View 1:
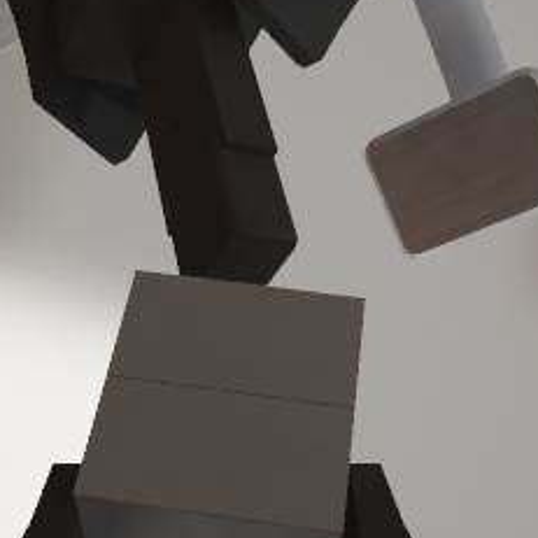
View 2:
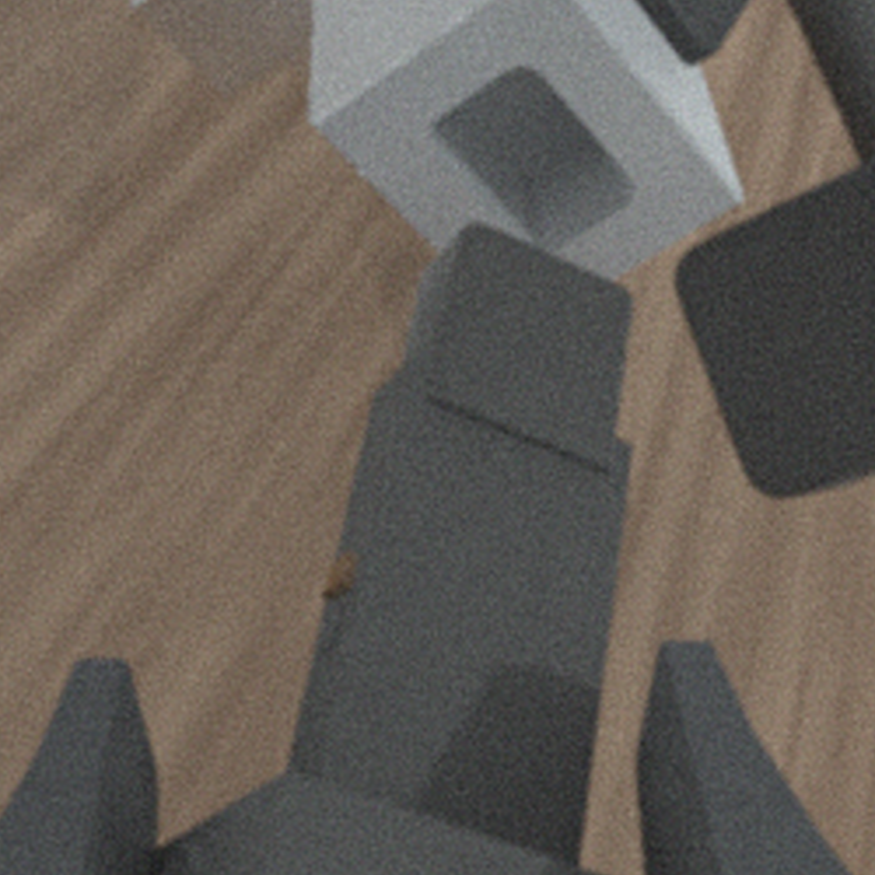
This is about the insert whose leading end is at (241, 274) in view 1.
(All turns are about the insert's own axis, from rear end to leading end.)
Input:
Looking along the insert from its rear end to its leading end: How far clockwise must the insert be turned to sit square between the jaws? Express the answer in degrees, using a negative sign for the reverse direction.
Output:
-25.4
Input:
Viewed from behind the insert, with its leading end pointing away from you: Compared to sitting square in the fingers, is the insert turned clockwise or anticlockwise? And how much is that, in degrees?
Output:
clockwise, 25.4°
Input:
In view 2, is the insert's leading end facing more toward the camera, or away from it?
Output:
away
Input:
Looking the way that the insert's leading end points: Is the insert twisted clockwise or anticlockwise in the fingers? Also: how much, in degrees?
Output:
clockwise, 25.4°
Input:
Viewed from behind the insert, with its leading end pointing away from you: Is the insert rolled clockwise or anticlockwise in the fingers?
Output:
clockwise
